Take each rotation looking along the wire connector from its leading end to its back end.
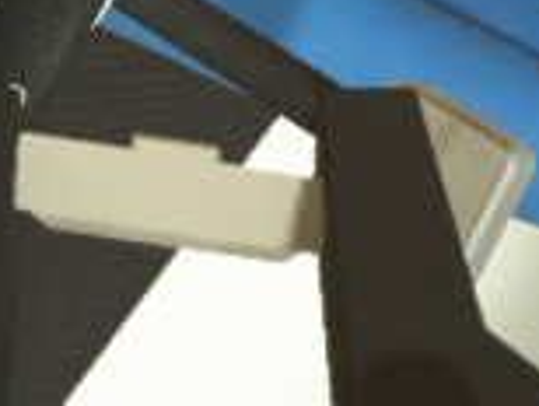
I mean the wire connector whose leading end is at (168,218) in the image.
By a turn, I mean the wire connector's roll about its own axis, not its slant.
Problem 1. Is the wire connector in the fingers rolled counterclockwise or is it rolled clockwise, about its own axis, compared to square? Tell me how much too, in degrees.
counterclockwise, 8°
